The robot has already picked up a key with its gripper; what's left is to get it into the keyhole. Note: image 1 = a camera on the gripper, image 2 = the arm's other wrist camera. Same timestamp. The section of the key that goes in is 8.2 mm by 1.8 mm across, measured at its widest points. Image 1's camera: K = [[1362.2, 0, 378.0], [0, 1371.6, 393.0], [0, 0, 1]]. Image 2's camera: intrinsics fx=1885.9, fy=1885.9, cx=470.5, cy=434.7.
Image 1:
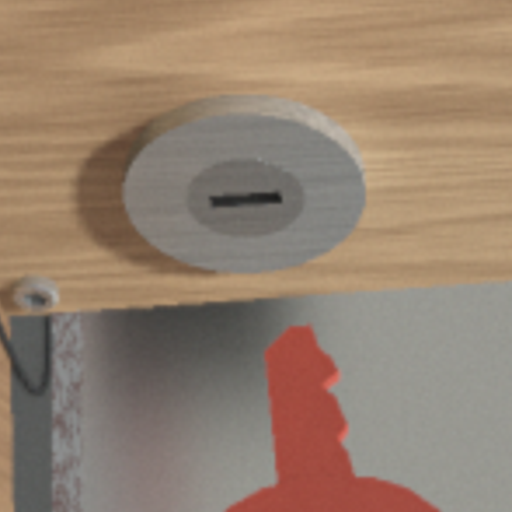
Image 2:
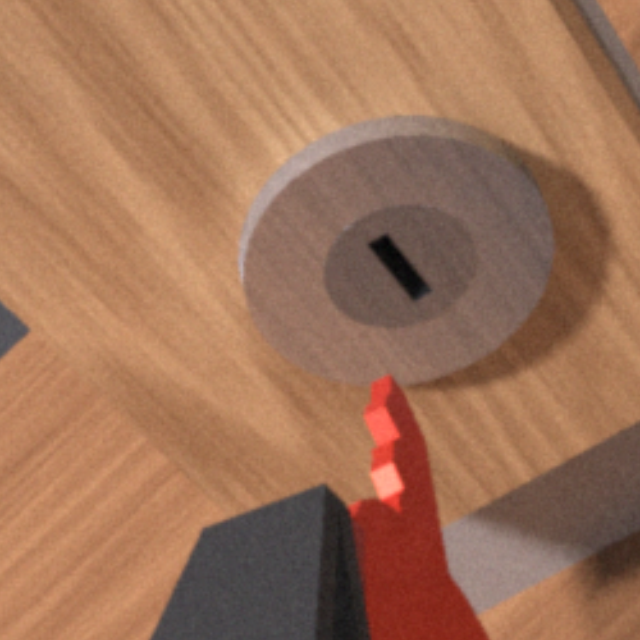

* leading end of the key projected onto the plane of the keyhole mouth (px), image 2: (349, 236)
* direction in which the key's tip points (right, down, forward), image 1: [-0.12, -0.82, 0.56]
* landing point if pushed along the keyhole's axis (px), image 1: (294, 186)
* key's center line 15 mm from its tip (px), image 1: (313, 445)
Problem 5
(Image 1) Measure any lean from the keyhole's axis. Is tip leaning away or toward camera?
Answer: away
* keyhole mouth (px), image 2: (400, 267)
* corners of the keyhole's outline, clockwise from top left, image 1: (209, 196), (280, 191), (282, 202), (211, 207)
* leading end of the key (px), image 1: (300, 330)
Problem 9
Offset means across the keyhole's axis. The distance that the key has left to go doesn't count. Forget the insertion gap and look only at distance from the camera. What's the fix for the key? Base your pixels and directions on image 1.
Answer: Move it away from the camera.
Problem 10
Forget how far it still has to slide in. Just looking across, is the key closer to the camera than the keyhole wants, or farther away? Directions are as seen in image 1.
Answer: closer
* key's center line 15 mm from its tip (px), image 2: (408, 514)
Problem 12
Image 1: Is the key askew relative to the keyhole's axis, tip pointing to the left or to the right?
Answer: left
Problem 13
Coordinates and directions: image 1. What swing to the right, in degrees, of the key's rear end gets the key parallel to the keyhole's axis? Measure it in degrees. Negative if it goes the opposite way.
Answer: -3
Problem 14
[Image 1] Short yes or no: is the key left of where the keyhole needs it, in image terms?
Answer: No
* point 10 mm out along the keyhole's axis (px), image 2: (419, 337)
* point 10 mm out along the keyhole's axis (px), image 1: (246, 266)
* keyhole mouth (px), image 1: (245, 199)
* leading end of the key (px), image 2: (387, 388)
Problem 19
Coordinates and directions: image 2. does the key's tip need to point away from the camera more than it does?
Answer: no
